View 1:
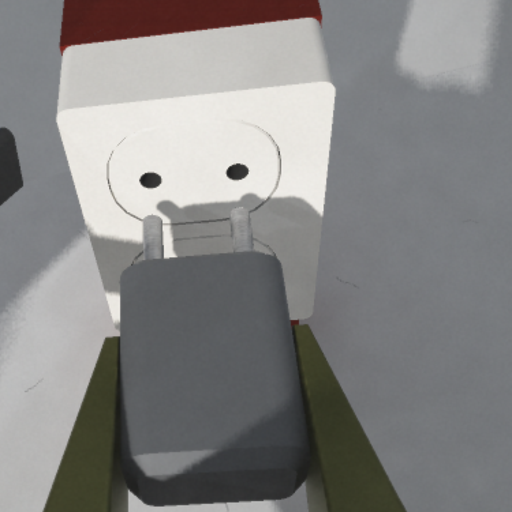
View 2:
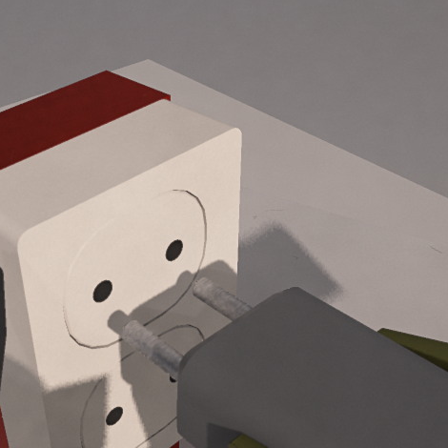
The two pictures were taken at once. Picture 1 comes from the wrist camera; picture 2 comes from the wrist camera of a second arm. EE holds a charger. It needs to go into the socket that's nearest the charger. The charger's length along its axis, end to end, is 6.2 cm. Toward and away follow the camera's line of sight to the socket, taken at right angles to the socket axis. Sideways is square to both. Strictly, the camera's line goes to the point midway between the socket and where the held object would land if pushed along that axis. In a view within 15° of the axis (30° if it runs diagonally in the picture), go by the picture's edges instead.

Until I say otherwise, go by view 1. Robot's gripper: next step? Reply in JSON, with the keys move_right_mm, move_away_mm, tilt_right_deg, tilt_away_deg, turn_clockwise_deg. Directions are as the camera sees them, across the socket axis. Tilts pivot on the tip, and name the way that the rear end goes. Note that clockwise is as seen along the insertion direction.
{"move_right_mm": 0.1, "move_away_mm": -4.8, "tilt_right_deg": -1, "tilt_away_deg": -2, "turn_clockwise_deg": -1}
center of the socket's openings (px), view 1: [193, 176]
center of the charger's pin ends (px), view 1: [195, 216]
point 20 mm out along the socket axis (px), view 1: [197, 245]
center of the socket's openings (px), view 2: [139, 270]
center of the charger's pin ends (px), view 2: [164, 306]
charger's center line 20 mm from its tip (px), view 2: [243, 361]
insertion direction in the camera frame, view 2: [-0.60, -0.39, 0.70]
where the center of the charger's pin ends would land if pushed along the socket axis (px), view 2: [139, 289]
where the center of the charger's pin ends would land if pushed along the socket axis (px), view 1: [194, 192]
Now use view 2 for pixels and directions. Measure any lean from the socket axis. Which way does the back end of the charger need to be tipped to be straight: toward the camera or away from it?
The back end needs to be tipped toward the camera.
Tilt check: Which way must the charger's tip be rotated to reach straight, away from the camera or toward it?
The tip must be rotated 2° away from the camera.
